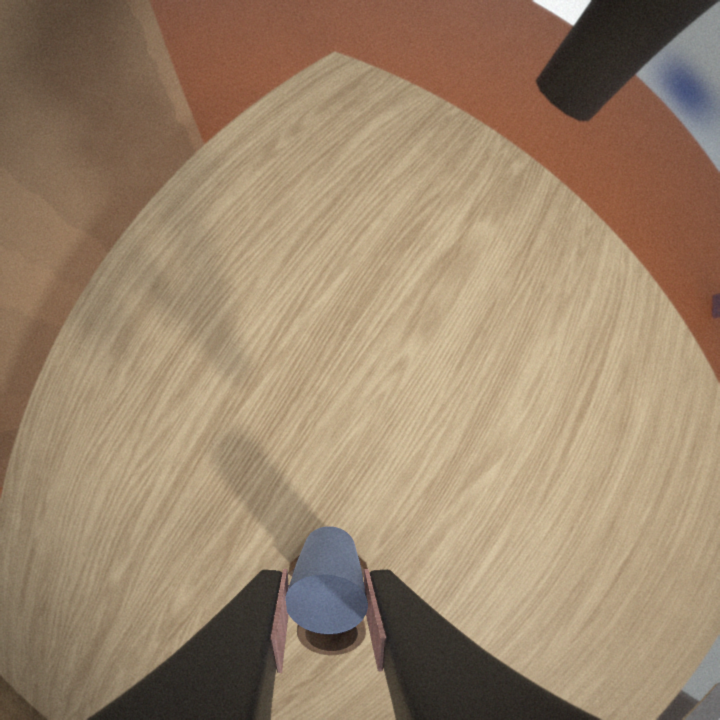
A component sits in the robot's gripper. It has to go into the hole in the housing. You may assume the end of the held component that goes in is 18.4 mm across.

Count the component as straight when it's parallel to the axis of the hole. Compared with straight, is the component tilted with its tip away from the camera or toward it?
It's tilted with its tip toward the camera.

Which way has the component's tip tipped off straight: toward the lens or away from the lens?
Toward the lens, by 2°.

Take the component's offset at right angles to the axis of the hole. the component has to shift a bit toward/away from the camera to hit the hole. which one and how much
away, 39.8 mm

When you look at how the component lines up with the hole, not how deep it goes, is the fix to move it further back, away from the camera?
Yes

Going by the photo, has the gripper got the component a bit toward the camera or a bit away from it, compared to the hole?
A bit toward the camera, 39.8 mm.

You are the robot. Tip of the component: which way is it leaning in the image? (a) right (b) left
a

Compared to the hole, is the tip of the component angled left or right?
Right.

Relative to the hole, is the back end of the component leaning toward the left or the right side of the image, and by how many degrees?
Toward the left side, 3 degrees
